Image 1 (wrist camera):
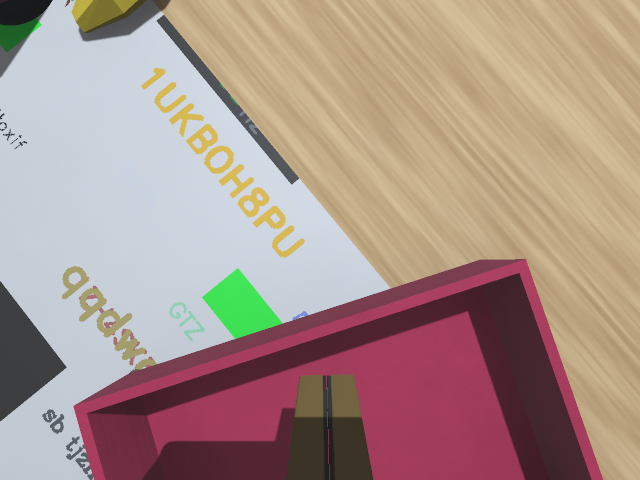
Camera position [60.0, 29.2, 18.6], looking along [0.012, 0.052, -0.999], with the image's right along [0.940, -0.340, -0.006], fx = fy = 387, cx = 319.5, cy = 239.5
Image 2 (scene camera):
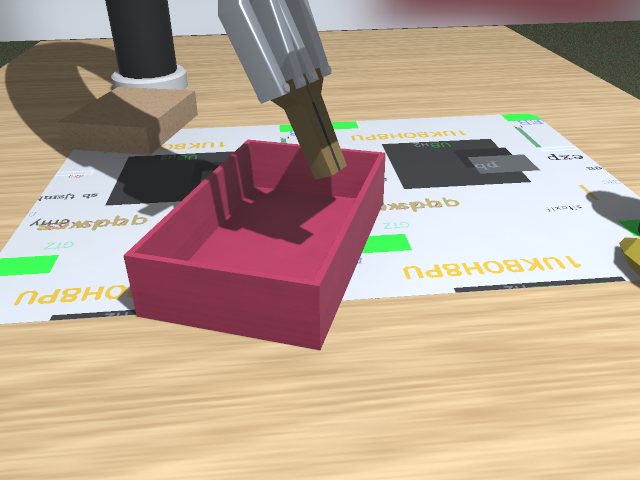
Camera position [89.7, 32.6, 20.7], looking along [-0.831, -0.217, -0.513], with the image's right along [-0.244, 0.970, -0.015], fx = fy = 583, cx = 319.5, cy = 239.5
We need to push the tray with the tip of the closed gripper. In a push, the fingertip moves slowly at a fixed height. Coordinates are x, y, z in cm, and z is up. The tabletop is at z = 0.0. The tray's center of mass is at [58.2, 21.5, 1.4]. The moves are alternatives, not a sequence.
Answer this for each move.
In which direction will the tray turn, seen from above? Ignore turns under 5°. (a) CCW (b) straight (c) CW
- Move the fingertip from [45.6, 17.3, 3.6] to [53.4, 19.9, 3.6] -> b
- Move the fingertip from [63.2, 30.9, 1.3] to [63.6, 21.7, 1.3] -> c
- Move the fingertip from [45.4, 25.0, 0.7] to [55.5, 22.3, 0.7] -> b
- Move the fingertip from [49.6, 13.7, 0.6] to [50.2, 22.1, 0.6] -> c
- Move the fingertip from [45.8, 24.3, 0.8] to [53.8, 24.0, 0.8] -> c
